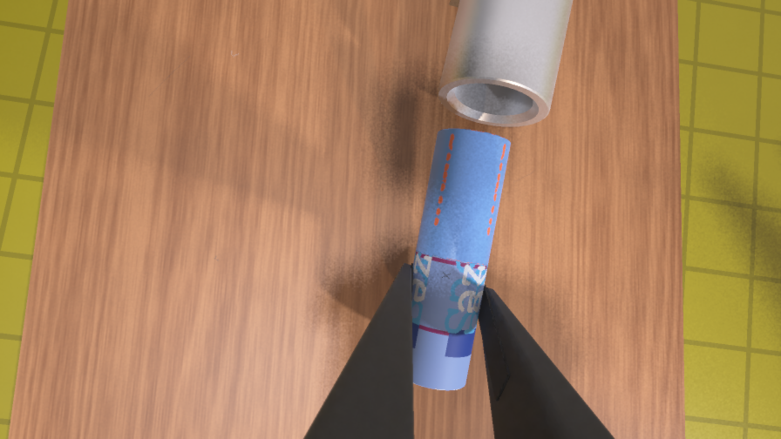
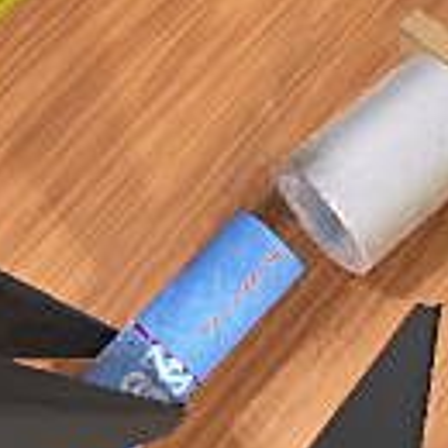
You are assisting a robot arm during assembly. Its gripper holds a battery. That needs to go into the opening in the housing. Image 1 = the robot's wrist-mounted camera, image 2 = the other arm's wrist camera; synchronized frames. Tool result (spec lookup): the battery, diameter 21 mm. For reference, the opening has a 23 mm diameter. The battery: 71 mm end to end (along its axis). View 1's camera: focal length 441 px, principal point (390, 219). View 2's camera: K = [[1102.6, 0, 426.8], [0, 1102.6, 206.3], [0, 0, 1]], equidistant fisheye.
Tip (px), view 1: (473, 137)
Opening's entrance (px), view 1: (491, 105)
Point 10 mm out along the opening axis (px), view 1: (484, 137)
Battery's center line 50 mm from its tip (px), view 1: (442, 307)
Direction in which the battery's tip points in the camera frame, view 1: [0.18, -0.98, -0.01]
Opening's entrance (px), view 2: (318, 220)
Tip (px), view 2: (270, 238)
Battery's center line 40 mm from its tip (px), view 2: (152, 366)
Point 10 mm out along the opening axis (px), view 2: (286, 247)
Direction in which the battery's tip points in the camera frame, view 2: [0.65, -0.71, 0.26]
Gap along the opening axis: 11.6 mm
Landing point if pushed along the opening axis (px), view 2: (307, 207)
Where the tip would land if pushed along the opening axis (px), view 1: (482, 99)

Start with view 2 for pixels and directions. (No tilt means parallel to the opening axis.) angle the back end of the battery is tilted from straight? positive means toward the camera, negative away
-4.8°

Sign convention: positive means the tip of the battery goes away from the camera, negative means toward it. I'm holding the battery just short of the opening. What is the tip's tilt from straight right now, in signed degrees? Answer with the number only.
-4.8

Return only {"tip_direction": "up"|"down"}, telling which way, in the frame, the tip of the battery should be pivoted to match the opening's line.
{"tip_direction": "down"}
